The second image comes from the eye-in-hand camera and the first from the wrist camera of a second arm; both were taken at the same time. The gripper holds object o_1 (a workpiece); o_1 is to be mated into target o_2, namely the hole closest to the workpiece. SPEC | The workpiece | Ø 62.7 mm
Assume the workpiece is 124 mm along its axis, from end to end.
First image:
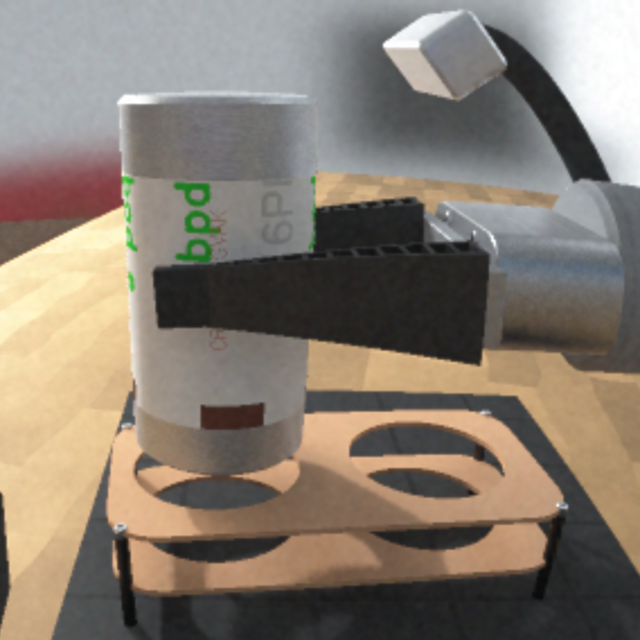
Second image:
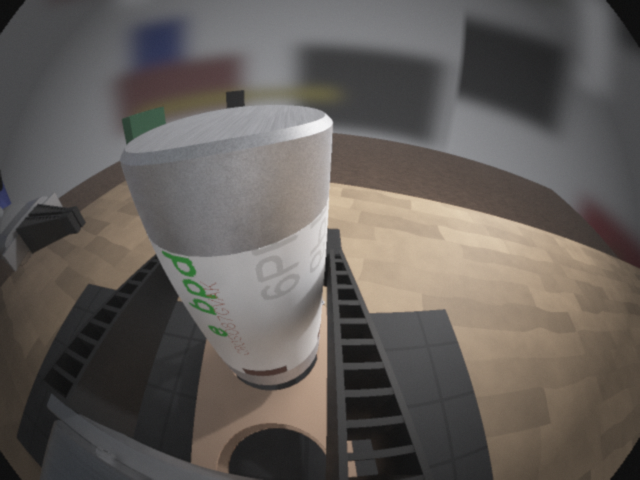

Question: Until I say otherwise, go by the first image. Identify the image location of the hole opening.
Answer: (216, 465)
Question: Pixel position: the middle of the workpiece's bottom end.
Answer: (219, 436)
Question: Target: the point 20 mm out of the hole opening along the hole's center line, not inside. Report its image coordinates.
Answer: (215, 418)
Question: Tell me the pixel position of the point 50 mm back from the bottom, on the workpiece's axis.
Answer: (219, 308)
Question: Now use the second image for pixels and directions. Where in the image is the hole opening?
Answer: (271, 346)
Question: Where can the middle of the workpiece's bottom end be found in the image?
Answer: (268, 338)
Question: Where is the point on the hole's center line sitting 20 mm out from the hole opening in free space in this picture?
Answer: (267, 331)
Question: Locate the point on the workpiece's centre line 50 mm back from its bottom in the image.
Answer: (254, 289)
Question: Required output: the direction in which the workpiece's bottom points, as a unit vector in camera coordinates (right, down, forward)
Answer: [-0.02, 0.77, 0.63]
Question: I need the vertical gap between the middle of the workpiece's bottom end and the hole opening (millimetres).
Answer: 12.5 mm
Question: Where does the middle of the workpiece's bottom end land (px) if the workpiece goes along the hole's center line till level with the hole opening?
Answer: (271, 347)
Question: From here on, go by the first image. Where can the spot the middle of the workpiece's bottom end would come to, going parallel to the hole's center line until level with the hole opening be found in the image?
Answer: (219, 465)
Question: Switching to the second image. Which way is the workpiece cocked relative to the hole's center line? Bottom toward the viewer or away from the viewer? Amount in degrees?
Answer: away, 1 degree
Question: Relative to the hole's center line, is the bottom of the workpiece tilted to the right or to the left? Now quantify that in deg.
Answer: right, 1 degree
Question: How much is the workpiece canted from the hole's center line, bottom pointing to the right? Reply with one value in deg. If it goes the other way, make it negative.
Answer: +1
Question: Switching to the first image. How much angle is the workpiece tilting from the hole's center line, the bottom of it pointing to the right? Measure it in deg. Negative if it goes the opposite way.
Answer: -2
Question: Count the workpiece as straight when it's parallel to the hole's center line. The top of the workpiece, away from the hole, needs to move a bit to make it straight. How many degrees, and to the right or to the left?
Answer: 2° to the left
